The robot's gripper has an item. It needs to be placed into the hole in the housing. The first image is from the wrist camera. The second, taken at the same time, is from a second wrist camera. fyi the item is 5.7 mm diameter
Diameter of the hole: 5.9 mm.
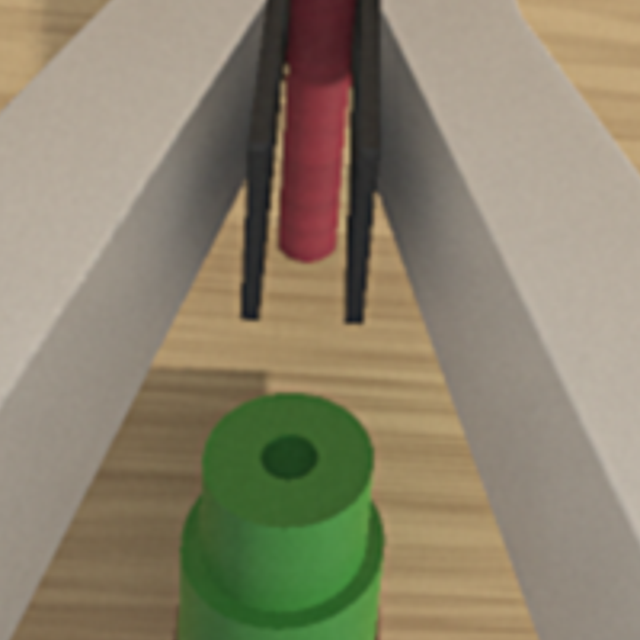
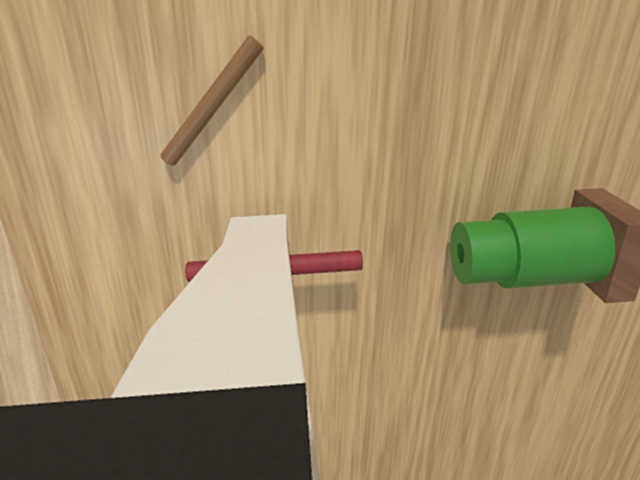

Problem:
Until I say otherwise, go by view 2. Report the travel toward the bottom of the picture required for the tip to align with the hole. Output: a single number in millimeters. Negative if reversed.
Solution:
0.0
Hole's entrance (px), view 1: (289, 456)
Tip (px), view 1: (306, 245)
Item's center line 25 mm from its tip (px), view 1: (322, 16)
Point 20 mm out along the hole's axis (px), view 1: (299, 306)
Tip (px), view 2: (361, 260)
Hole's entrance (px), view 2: (460, 253)
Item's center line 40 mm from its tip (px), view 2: (215, 270)
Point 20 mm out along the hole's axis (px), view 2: (389, 258)
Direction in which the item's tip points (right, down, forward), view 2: [1.00, -0.07, 0.05]
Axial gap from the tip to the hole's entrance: 27.9 mm
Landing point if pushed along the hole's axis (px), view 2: (461, 253)
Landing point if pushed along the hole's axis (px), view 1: (291, 461)
